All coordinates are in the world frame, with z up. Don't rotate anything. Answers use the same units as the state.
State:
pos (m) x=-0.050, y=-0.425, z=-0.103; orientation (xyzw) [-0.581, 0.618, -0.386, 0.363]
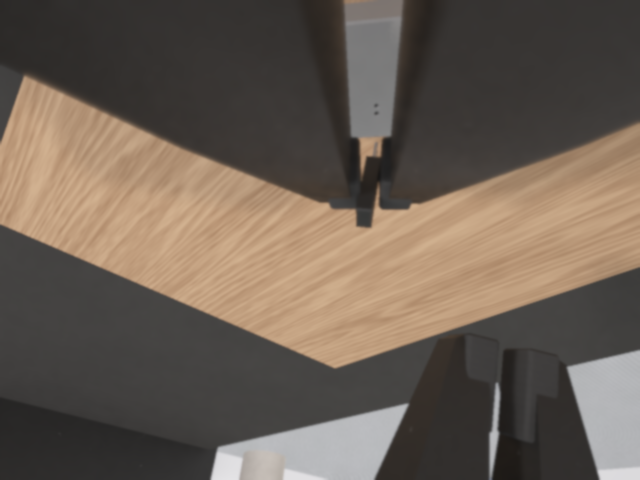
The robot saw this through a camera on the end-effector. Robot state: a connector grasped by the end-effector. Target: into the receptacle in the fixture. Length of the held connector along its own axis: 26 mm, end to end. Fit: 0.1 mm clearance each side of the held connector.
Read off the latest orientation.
[-0.581, 0.618, -0.386, 0.363]
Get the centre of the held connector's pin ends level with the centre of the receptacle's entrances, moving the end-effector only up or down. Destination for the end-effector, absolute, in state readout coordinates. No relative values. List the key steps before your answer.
Now at x=-0.050, y=-0.425, z=-0.103
Move by x=0.000, y=0.000, z=-0.016
x: -0.050 + 0.000 = -0.050
y: -0.425 + 0.000 = -0.425
z: -0.103 - 0.016 = -0.119
Answer: x=-0.050, y=-0.425, z=-0.119
